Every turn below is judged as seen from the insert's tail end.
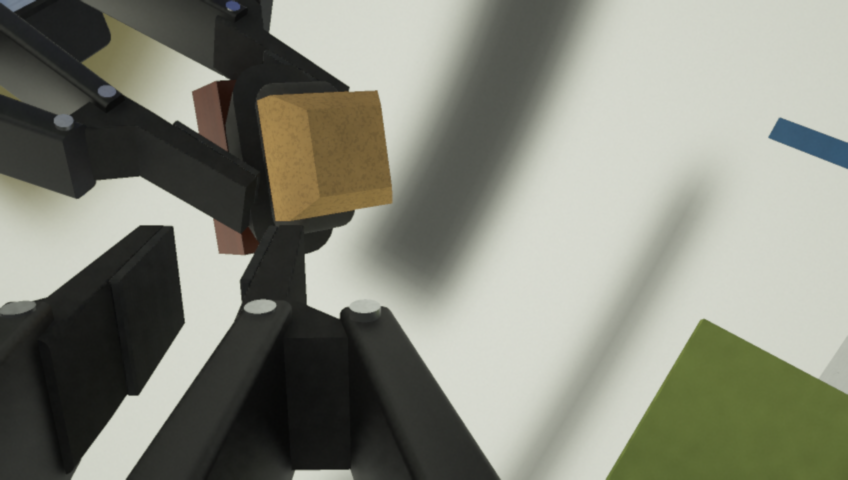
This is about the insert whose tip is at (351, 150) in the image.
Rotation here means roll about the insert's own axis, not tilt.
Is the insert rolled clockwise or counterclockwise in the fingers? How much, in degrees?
32 degrees counterclockwise
